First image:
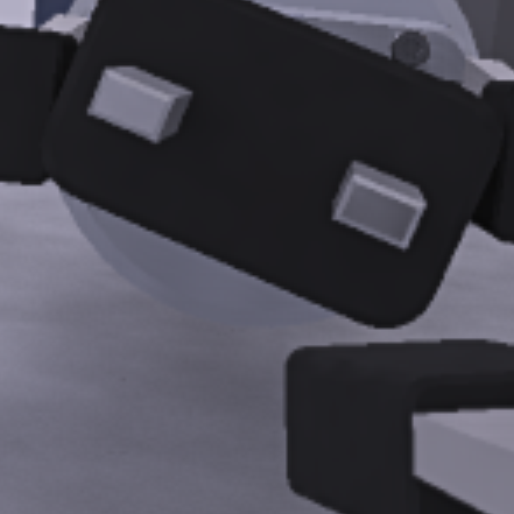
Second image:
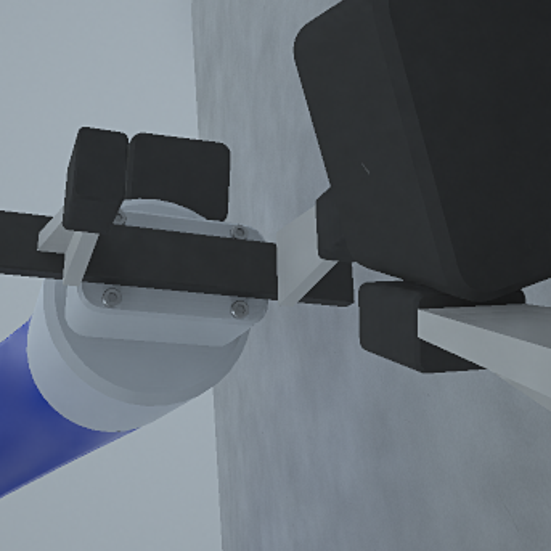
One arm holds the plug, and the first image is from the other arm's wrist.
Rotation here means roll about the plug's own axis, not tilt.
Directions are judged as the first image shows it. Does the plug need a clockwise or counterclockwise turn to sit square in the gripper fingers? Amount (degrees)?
16° counterclockwise
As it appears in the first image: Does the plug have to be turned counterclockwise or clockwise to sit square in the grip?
Counterclockwise
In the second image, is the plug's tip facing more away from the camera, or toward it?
Away
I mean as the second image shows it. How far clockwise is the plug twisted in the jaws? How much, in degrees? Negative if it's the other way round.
-16
